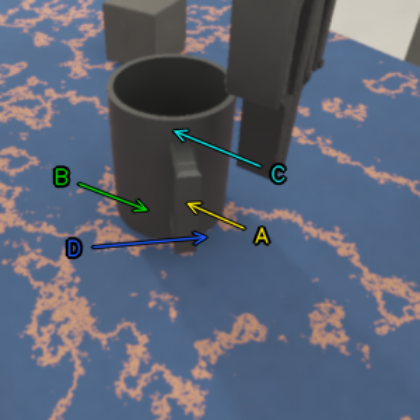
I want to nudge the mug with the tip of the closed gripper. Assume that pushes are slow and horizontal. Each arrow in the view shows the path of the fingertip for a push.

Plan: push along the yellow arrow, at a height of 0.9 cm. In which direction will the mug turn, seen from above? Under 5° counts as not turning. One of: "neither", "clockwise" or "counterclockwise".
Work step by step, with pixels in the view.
The push goes from [243, 228] to [188, 203].
In the view, it goes mostly left.
The center of mass is at [172, 161]. Projected to the push's height, it's at [171, 196].
The push's line passes through the center of mass.
Pushing left, through the center of mass, slides it with almost no turn.
Answer: neither
